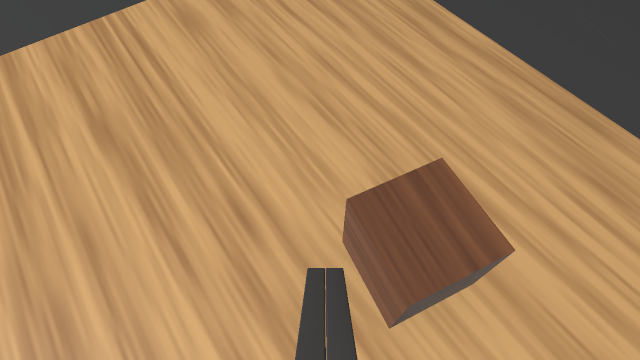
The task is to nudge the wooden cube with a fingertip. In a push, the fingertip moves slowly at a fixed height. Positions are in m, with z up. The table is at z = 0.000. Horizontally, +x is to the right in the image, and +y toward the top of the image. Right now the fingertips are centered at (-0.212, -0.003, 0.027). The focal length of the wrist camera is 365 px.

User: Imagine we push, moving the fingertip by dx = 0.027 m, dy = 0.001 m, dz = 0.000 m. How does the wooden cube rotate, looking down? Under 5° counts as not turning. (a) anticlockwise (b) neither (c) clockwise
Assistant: a
